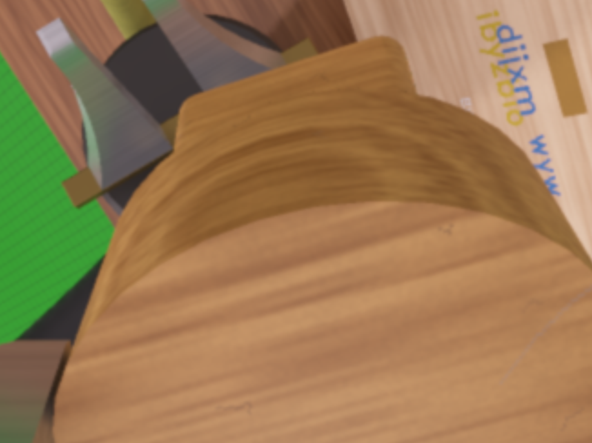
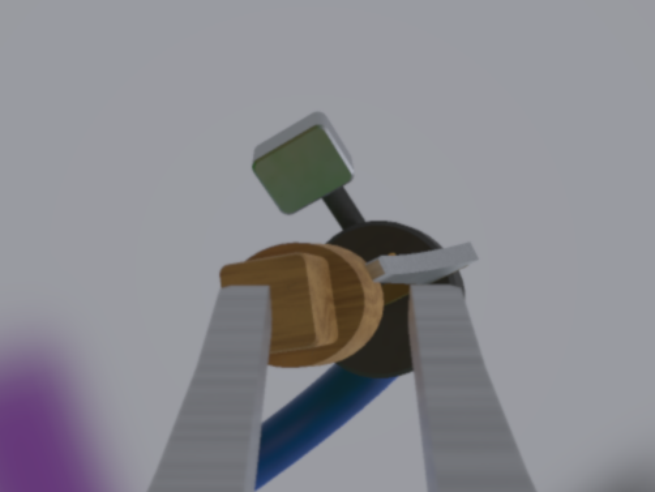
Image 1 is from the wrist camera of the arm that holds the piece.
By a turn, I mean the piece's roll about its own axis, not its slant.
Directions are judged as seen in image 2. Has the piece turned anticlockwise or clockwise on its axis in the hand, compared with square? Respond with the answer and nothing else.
Clockwise
